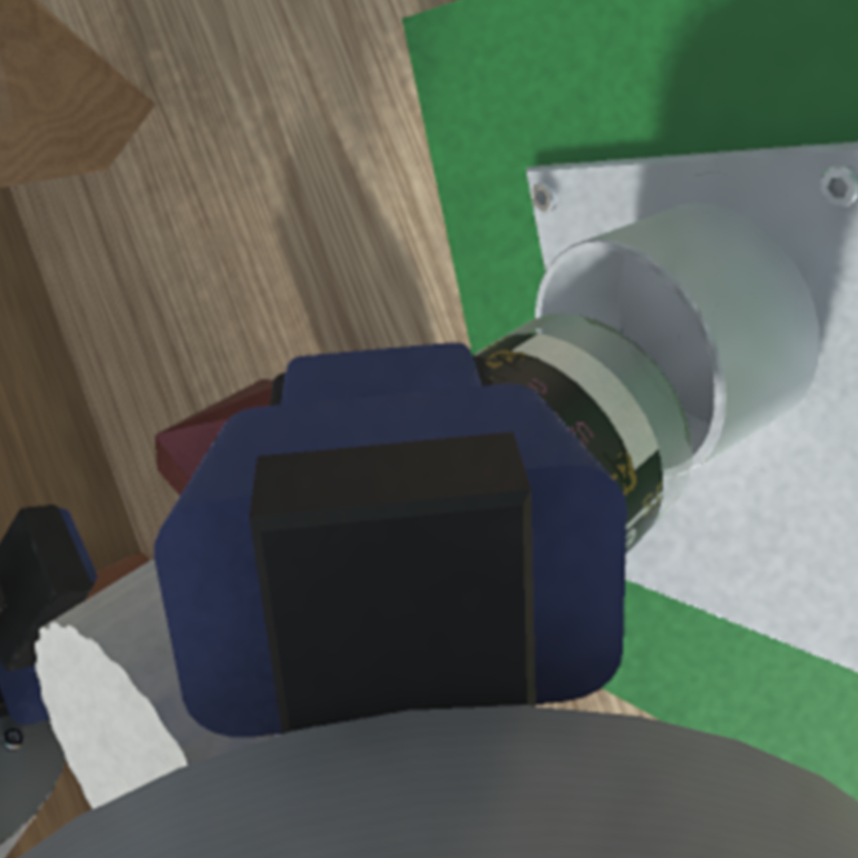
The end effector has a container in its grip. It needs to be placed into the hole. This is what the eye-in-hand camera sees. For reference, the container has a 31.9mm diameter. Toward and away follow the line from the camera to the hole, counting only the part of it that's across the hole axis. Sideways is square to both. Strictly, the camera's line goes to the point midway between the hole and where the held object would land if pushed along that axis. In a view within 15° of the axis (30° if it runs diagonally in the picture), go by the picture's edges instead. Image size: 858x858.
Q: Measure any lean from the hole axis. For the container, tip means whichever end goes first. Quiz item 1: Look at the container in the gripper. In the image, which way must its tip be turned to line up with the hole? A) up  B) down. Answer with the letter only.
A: B
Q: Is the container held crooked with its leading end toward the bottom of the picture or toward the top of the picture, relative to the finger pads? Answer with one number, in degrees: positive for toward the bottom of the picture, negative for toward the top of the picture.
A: 0
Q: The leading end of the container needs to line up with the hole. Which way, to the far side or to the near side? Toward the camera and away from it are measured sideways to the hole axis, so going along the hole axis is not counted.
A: far side
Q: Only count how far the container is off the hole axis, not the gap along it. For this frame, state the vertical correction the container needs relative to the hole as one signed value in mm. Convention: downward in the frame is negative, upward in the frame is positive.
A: +5 mm
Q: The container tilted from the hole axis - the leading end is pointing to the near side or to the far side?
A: far side
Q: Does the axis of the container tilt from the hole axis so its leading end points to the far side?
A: yes
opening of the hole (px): (619,360)
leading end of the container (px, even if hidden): (594,414)
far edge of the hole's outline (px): (558,392)
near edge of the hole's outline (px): (694,322)
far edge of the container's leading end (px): (534,445)
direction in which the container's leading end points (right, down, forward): [0.66, -0.32, 0.68]
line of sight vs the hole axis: 49°
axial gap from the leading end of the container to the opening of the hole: 13 mm
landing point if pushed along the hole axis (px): (657,383)
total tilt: 11°
